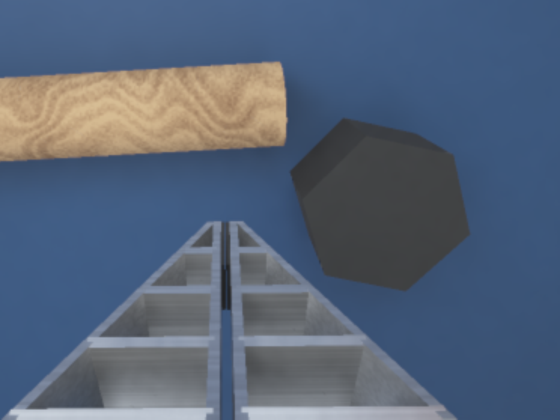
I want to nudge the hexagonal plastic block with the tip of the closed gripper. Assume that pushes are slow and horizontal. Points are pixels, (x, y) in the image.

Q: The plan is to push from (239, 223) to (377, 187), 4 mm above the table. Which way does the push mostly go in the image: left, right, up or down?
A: right

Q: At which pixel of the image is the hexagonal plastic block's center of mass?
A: (373, 200)

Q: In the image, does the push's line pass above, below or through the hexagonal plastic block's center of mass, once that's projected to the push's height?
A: Through it

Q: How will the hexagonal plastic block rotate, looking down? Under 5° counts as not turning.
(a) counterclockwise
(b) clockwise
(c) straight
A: c
